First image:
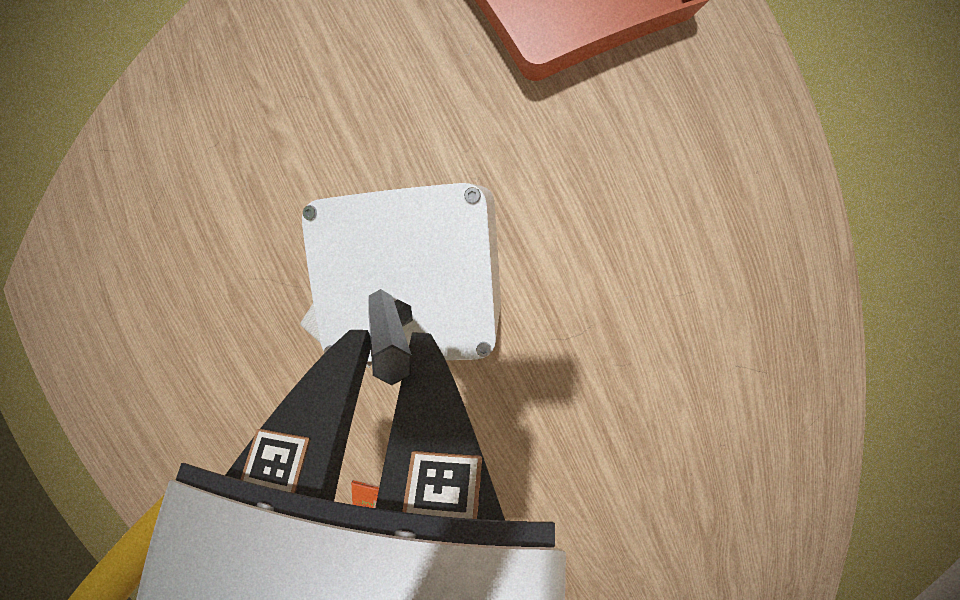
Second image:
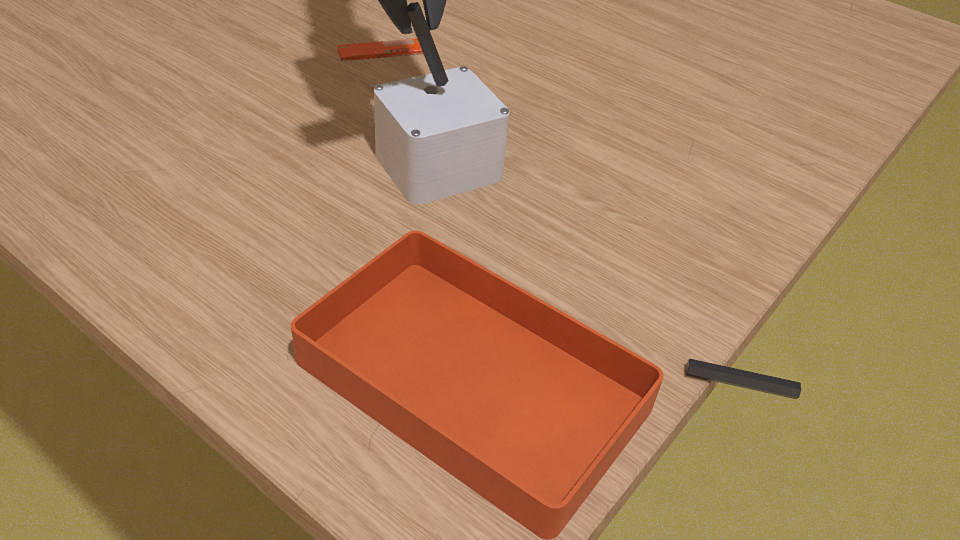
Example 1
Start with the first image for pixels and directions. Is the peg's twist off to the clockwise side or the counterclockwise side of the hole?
clockwise
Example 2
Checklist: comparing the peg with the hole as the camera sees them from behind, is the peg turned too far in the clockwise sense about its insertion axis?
Yes
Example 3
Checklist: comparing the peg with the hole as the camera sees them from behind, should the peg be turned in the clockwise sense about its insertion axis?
No
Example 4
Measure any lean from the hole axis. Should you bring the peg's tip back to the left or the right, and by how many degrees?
The right, 21°
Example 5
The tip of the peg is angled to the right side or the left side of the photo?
It is angled to the left side.
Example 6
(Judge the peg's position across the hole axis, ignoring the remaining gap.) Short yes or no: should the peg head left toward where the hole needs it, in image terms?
No
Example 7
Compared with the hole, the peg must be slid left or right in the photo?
Right
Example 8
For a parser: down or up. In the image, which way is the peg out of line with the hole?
up
